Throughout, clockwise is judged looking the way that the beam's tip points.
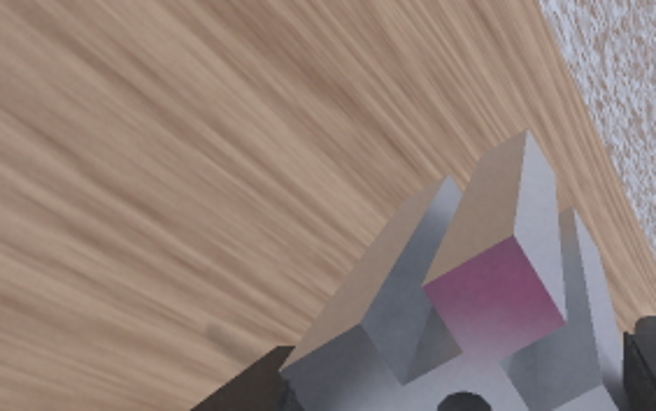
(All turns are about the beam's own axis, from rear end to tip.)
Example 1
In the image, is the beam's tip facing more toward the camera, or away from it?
Away

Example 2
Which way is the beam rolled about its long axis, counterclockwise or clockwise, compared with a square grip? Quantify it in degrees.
29.7° counterclockwise

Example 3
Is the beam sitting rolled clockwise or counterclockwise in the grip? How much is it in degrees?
29.7° counterclockwise
